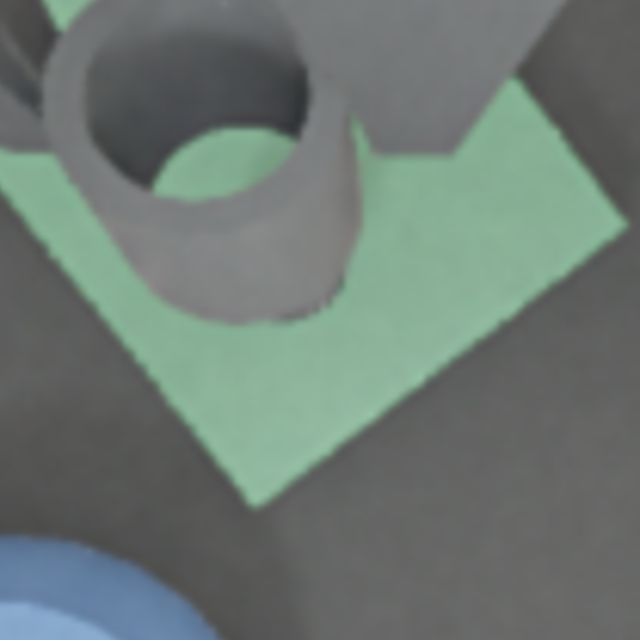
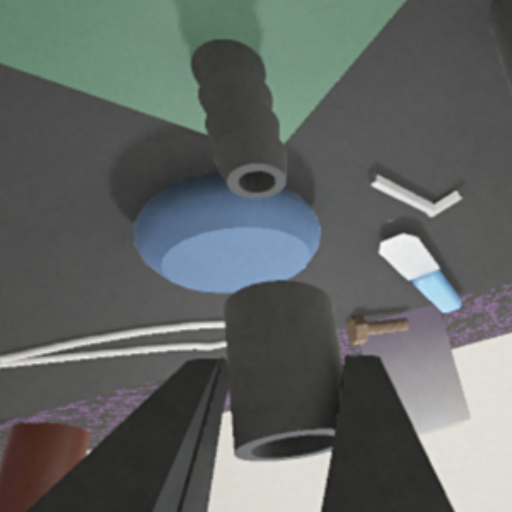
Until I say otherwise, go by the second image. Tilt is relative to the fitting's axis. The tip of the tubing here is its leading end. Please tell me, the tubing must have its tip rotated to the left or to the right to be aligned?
To the left.

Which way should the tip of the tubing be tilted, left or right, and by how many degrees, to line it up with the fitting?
Left, 6.0 degrees

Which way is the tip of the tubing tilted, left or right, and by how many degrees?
Right, 6.0 degrees

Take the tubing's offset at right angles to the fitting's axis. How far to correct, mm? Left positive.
-1.6 mm

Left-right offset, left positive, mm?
1.6 mm

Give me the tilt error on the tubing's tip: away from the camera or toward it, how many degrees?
Away from the camera, 10.4°

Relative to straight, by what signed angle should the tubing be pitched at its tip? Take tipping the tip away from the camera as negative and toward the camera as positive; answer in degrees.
+10.4°
